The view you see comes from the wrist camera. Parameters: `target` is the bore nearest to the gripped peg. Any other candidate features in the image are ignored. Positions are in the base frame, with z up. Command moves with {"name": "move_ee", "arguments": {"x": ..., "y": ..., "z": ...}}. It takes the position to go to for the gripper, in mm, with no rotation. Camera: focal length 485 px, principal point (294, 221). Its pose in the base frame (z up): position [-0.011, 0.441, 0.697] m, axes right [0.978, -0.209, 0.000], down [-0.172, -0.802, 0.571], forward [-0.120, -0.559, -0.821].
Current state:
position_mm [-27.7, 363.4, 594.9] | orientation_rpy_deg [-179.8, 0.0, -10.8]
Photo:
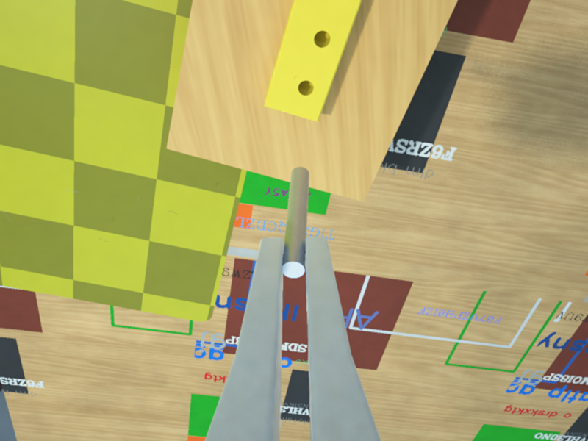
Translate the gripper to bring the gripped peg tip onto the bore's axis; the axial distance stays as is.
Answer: {"name": "move_ee", "arguments": {"x": -24.6, "y": 361.5, "z": 594.9}}
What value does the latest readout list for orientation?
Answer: [-179.8, 0.0, -10.8]
